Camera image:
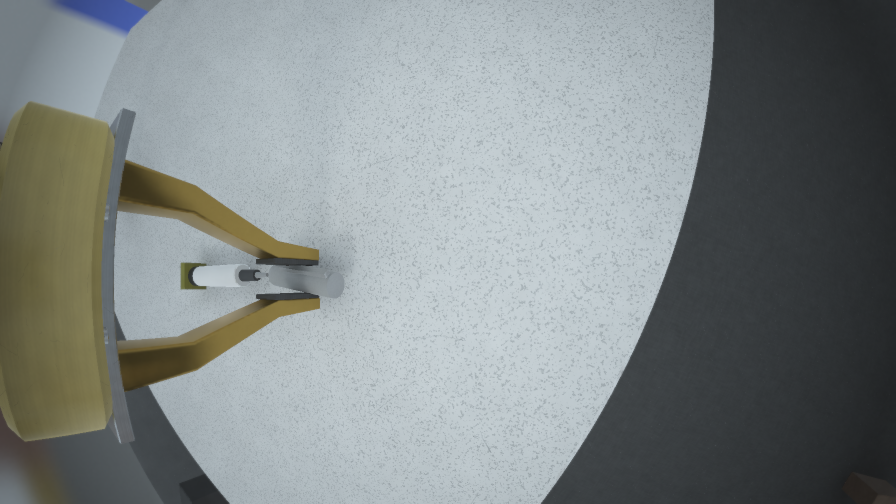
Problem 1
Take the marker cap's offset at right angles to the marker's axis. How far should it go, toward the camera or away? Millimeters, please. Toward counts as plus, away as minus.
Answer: -2 mm
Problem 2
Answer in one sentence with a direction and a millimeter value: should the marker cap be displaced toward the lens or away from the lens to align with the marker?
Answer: It should be displaced 2 mm away from the lens.
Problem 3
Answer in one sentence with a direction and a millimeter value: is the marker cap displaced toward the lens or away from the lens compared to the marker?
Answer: It is displaced 2 mm toward the lens.
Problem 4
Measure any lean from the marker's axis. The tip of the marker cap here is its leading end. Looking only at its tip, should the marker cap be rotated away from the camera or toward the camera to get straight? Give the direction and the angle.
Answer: Toward the camera, 3°
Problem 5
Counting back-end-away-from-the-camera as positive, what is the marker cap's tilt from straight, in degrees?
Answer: -3 degrees
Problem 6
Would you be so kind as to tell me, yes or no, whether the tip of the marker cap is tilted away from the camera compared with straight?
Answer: Yes
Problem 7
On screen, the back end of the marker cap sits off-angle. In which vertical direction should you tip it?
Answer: Up
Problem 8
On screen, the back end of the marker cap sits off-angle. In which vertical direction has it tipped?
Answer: Down
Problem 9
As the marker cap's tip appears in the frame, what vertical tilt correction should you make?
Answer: Tip tilted down
